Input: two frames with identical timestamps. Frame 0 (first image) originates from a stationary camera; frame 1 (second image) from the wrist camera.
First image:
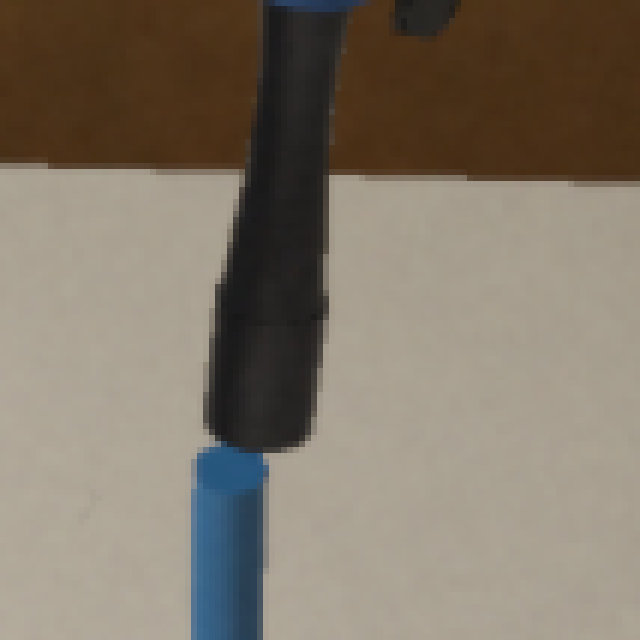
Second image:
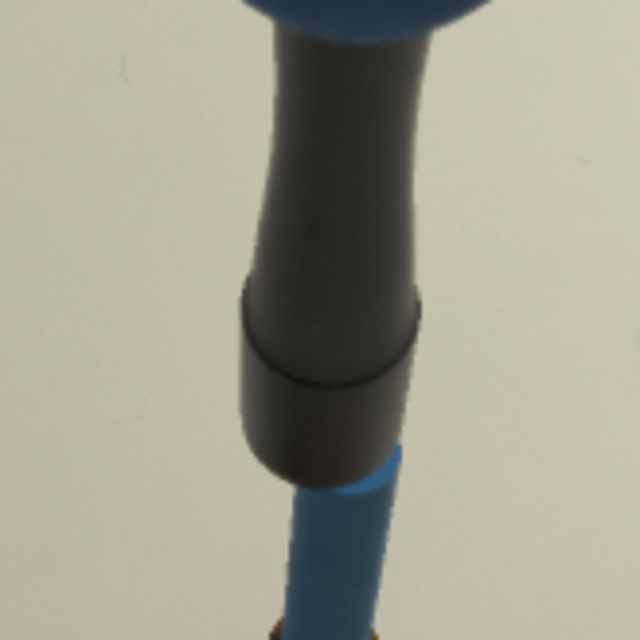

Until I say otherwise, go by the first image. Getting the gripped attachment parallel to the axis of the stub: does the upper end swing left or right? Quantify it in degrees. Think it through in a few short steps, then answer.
Lower end at [258, 423]
50 mm back along its center line: [298, 70]
If it were straight, that would be at [267, 106]
The difference has a component of 30.3 px right
At about 8.49 px/mm, that's 30.3 / 8.49 = 3.6 mm
Its upper end leans asin(3.6 / 50) = 4° that way, so its lower end points left
=> 4 degrees left

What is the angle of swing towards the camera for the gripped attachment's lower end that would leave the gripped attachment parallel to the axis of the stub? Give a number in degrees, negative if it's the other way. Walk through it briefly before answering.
Lower end at [258, 423]
50 mm back along its center line: [298, 70]
If it were straight, that would be at [267, 106]
The difference has a component of 42.0 px farther from the camera
At about 5.43 px/mm, that's 42.0 / 5.43 = 7.7 mm
Its upper end leans asin(7.7 / 50) = 9° that way, so its lower end points closer to the camera
=> -9

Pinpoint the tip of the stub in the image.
[230, 467]

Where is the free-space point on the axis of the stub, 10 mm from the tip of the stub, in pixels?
[232, 408]

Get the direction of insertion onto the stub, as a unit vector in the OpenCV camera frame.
[-0.03, 0.68, 0.73]

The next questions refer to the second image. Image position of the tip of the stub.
[349, 450]

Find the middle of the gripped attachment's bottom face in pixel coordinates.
[322, 416]

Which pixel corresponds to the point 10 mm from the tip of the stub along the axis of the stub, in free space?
[358, 382]

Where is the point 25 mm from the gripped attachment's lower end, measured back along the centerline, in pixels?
[333, 264]

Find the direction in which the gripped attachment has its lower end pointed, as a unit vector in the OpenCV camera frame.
[0.00, 0.29, 0.96]

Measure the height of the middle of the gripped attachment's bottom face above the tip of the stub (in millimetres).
7.1

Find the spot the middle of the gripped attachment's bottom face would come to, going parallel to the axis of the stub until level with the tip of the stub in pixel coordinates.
[317, 463]

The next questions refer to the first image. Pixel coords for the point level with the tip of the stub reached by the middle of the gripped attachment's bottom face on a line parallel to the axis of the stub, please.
[256, 464]

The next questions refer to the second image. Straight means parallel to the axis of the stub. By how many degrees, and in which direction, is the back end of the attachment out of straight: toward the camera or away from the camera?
10°, toward the camera

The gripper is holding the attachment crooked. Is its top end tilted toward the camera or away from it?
toward
